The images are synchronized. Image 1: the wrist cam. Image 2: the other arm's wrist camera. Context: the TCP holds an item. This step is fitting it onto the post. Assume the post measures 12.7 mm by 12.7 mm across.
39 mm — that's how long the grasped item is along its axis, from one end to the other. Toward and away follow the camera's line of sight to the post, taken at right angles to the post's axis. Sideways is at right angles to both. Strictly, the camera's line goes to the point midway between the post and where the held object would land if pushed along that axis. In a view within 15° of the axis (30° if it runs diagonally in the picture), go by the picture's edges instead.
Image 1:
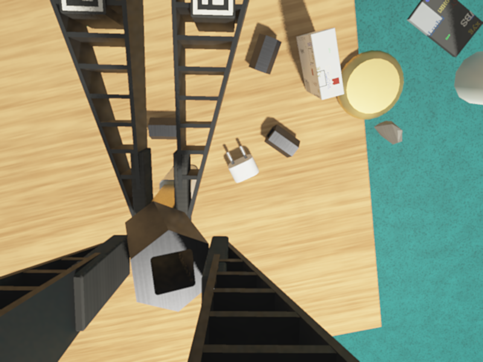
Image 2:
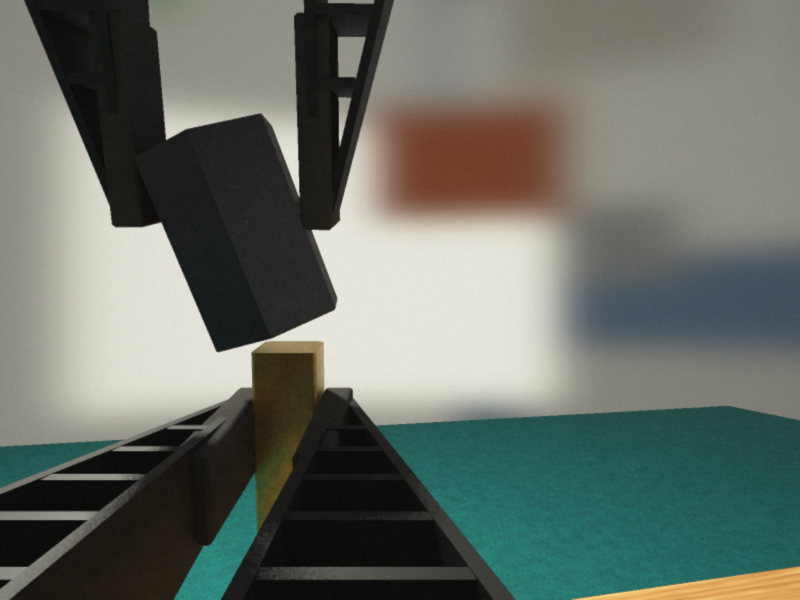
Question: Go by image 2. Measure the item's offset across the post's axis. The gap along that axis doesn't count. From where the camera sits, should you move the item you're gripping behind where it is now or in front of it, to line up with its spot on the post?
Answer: In front
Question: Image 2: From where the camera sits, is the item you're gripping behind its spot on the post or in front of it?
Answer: Behind
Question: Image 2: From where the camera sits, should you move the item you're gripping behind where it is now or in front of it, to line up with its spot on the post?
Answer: In front
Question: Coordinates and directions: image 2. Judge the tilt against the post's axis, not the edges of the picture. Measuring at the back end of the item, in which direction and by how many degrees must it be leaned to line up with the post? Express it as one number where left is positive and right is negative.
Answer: -20°
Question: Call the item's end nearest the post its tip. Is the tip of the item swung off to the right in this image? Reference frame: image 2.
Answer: Yes.
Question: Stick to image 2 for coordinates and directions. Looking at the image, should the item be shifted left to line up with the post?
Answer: No
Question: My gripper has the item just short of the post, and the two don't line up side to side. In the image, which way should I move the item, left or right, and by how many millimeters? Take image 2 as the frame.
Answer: Right, 1.5 mm
